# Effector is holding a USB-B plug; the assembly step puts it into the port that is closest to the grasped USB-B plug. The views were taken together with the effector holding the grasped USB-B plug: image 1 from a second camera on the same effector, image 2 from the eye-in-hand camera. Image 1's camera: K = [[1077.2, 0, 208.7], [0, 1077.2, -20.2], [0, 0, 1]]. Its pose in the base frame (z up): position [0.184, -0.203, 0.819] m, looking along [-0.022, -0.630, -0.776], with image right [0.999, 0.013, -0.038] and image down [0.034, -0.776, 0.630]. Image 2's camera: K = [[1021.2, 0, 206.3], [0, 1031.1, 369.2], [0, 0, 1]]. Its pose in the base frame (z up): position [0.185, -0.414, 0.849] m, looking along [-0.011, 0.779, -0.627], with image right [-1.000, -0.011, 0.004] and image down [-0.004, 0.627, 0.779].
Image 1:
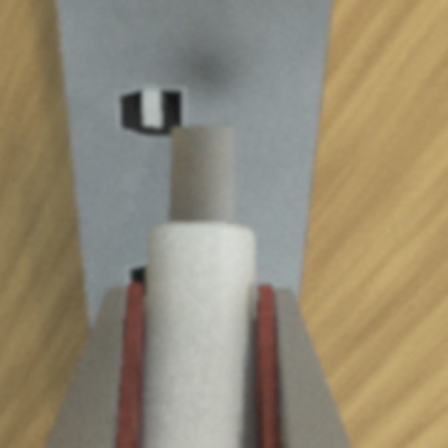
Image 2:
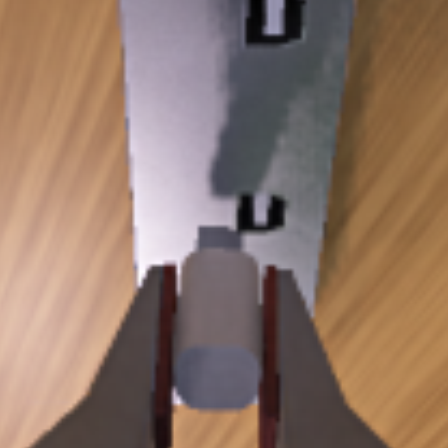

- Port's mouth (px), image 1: (151, 113)
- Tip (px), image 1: (202, 135)
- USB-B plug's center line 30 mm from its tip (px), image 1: (199, 403)
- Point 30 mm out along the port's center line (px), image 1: (128, 323)
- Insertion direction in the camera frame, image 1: [0.04, -0.63, 0.78]
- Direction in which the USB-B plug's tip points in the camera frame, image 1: [0.01, -0.87, 0.49]
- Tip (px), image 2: (220, 249)
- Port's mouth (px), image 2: (261, 212)
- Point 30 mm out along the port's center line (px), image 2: (269, 356)
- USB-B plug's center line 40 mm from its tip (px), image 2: (217, 372)
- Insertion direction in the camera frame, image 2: [0.00, -0.78, 0.63]
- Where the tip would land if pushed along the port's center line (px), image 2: (220, 224)
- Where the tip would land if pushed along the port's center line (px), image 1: (204, 100)

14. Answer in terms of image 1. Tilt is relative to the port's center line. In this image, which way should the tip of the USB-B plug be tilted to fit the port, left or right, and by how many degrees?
Right, 3.1 degrees

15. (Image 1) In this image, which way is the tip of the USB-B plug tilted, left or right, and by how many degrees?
Left, 3.1 degrees

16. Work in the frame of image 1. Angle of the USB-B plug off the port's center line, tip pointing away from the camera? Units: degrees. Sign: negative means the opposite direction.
-21.7

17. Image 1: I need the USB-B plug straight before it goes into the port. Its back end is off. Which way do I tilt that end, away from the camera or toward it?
Toward the camera.

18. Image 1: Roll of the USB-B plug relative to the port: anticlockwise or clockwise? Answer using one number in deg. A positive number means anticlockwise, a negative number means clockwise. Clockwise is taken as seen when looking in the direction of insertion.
0.0

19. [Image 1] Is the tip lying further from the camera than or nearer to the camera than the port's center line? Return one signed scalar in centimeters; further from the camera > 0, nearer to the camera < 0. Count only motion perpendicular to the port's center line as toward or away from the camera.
-0.3

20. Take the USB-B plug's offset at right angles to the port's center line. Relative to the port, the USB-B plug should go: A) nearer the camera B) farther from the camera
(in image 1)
B
